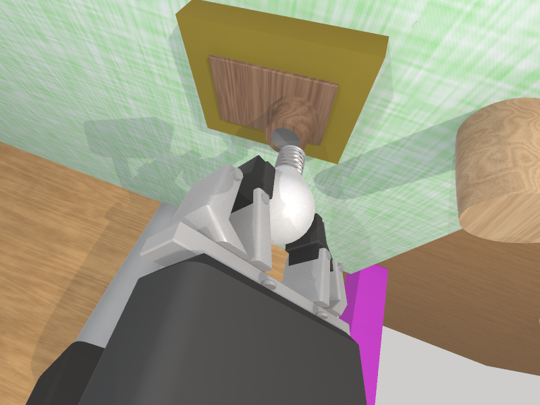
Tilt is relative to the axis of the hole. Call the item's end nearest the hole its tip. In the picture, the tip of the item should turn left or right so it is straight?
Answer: right

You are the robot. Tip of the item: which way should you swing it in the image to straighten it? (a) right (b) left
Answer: a

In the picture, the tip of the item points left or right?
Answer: left

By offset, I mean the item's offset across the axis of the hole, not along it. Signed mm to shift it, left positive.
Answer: 8 mm

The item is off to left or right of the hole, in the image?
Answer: Right

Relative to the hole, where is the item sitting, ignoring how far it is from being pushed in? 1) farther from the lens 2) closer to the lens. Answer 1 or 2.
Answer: 1

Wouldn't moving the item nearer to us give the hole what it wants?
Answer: Yes

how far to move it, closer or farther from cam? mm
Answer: closer, 6 mm

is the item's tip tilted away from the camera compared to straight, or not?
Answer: yes
